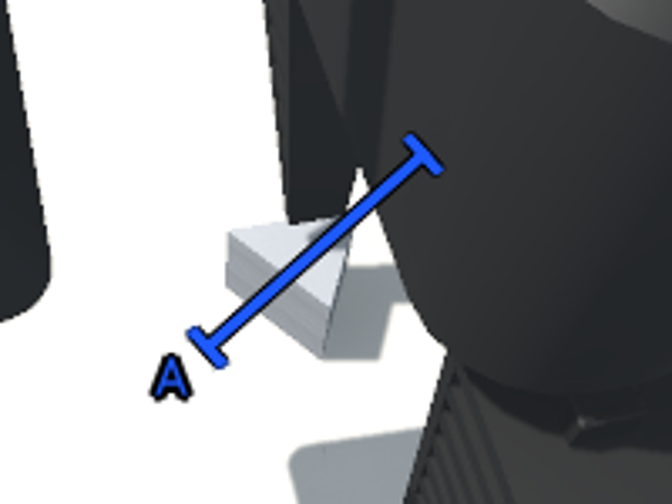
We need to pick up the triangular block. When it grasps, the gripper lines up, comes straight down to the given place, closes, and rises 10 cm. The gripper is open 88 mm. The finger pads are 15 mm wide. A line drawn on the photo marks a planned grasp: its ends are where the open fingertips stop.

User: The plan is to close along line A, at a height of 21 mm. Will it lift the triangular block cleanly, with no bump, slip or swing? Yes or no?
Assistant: Yes
